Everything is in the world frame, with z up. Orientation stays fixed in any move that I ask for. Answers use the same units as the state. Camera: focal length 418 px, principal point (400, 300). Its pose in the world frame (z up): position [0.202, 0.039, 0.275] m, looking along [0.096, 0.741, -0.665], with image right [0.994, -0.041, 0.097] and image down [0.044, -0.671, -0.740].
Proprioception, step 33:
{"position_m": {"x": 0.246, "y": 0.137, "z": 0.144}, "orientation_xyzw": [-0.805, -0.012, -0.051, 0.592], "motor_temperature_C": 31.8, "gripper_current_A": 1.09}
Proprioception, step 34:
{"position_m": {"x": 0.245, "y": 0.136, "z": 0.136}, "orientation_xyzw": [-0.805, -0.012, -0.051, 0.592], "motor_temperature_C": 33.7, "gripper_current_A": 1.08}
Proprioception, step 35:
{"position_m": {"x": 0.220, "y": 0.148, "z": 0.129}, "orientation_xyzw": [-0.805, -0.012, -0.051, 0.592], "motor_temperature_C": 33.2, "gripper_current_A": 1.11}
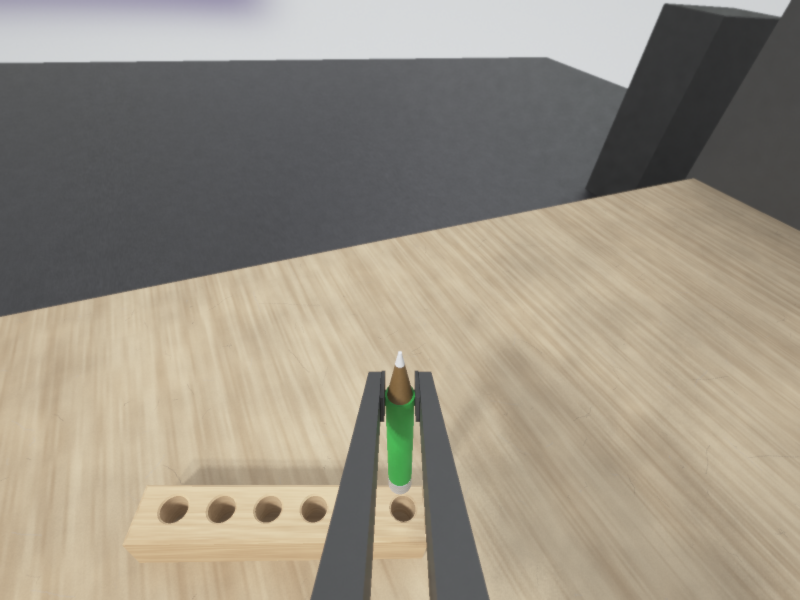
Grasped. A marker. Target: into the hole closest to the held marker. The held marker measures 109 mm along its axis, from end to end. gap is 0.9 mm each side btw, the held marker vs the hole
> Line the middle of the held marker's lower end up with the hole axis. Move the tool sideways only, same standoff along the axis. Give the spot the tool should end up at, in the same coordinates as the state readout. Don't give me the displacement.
{"x": 0.223, "y": 0.142, "z": 0.129}
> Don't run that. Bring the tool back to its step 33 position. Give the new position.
{"x": 0.246, "y": 0.137, "z": 0.144}
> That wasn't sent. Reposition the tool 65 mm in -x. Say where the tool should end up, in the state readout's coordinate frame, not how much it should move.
{"x": 0.155, "y": 0.148, "z": 0.129}
